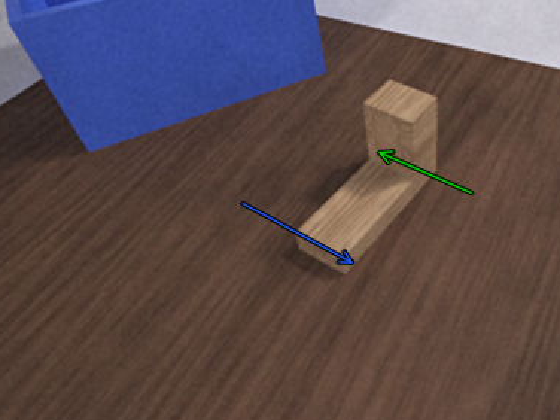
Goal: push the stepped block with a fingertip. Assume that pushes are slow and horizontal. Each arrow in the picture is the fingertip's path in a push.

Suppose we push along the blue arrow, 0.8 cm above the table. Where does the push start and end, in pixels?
From [242, 203] to [351, 262]

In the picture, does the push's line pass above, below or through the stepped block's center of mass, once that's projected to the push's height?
Below it

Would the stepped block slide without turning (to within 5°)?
No.
